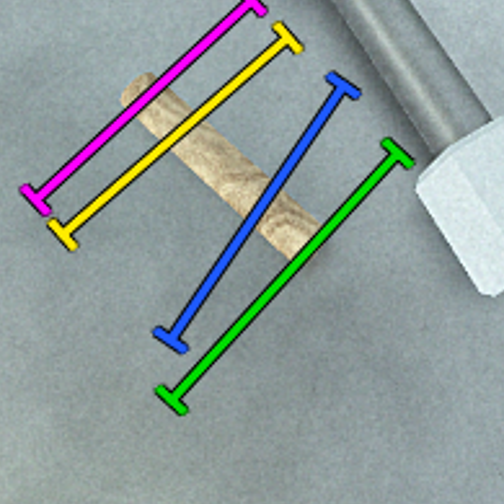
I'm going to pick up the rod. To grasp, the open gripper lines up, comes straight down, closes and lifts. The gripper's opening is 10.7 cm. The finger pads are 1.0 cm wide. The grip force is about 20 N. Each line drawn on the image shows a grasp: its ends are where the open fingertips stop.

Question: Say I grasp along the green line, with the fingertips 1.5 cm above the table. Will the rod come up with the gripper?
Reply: No.
